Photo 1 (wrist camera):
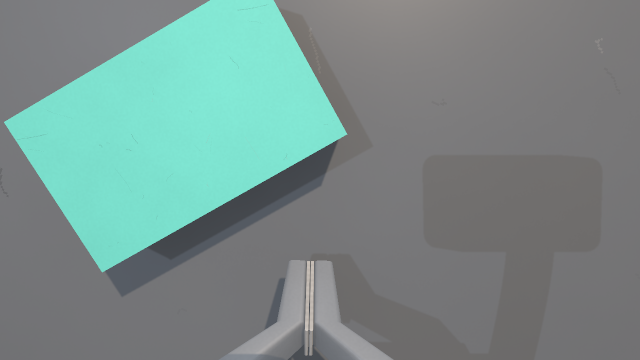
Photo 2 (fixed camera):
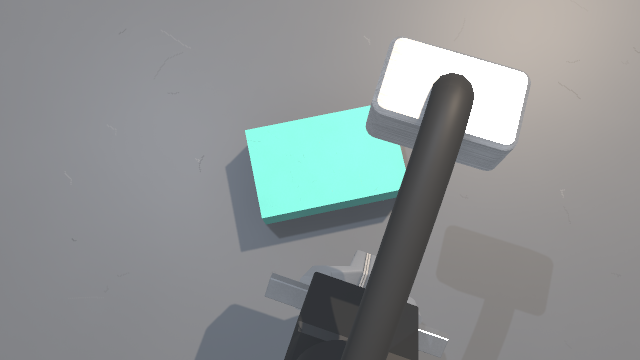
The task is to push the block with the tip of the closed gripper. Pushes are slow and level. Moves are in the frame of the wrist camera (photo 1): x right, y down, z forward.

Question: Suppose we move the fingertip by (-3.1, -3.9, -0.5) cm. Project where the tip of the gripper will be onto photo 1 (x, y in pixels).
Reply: (211, 153)

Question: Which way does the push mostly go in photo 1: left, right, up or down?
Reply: up

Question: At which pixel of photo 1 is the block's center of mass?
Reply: (192, 128)

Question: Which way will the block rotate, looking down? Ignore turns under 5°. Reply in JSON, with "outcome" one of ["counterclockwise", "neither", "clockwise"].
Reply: {"outcome": "neither"}

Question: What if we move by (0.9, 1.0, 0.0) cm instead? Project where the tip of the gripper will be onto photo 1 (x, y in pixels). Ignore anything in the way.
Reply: (336, 302)
